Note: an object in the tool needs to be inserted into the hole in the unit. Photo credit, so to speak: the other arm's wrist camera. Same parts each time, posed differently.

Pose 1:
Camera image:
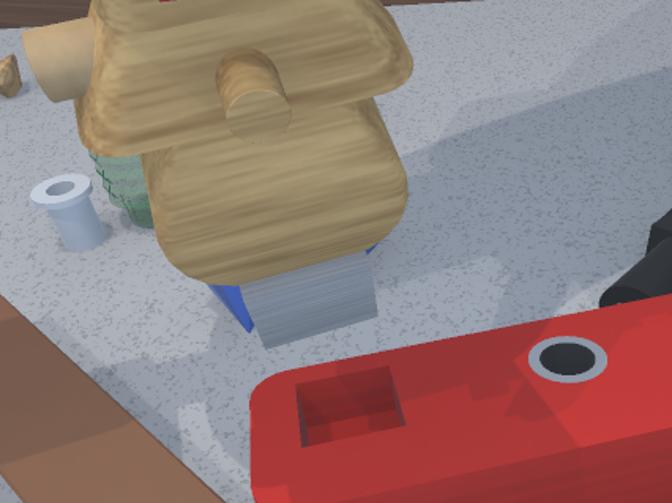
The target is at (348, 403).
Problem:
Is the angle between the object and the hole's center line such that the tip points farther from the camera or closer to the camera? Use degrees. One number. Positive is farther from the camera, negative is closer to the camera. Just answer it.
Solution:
25.5
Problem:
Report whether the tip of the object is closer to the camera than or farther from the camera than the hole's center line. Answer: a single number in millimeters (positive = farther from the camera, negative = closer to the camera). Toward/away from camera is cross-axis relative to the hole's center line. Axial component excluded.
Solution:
1
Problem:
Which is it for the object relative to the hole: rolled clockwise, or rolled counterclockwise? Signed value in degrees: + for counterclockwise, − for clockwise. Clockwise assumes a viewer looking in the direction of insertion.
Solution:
5.3
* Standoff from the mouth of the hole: 24 mm

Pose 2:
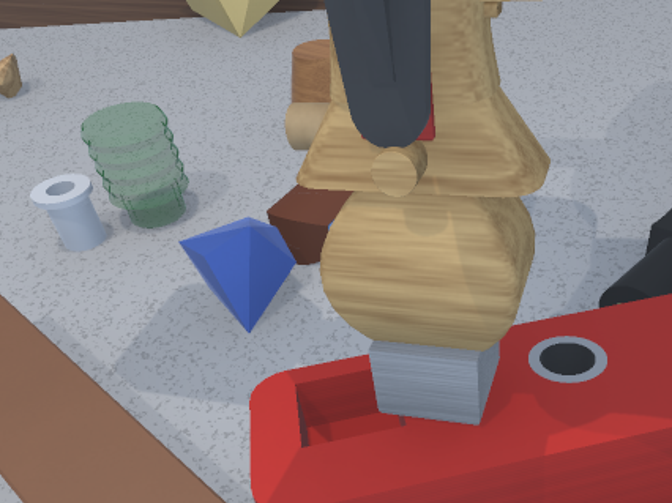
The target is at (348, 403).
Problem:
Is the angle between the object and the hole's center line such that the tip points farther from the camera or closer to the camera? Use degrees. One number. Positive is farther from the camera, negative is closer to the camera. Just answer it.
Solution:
1.9
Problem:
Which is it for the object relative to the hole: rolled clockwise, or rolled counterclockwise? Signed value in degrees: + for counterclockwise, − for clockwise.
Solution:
-27.6
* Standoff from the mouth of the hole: 1 mm

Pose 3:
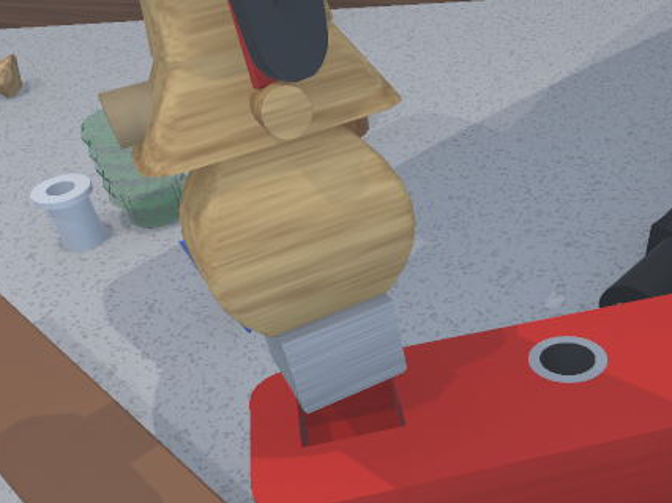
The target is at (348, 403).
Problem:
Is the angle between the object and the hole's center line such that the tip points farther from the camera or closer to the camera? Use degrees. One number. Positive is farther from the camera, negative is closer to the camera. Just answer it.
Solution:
0.4
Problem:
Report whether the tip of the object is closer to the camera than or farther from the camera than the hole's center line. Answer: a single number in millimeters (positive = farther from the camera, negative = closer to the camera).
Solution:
-2
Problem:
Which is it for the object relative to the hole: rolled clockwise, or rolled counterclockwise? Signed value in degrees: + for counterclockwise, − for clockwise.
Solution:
15.2
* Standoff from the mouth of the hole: 10 mm

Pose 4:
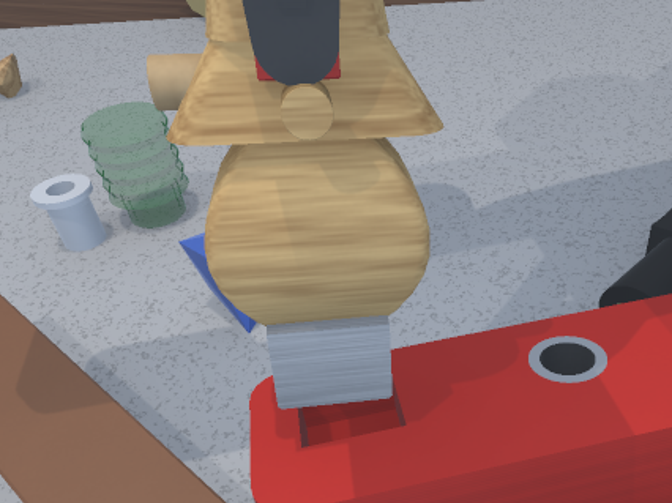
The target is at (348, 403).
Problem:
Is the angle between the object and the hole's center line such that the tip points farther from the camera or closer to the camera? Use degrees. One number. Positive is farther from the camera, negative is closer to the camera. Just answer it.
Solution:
-0.8
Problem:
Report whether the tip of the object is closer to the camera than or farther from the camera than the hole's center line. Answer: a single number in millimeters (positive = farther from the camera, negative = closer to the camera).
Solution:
-3
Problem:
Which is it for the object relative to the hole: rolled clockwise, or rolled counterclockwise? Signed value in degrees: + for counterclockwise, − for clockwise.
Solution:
-2.5
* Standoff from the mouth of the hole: 10 mm

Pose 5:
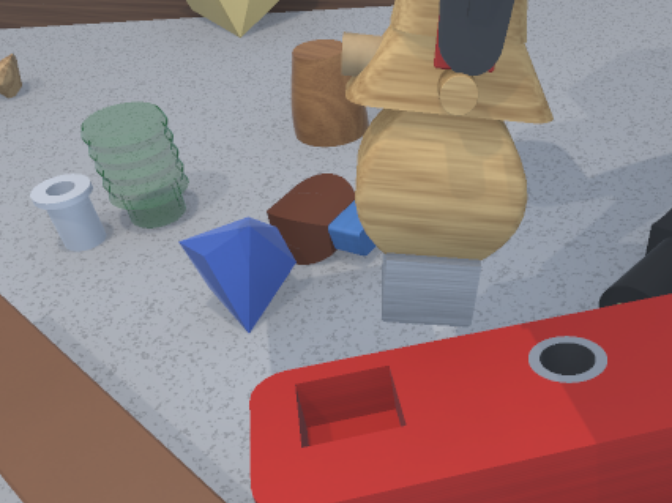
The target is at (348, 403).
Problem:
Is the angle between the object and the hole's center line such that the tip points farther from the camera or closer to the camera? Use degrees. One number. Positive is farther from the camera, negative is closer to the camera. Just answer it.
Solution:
2.1
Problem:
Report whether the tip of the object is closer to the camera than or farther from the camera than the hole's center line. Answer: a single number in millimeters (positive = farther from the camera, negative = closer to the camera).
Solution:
26
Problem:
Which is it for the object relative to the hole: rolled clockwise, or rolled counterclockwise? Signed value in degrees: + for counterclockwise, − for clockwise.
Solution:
-9.0
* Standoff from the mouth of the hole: 3 mm
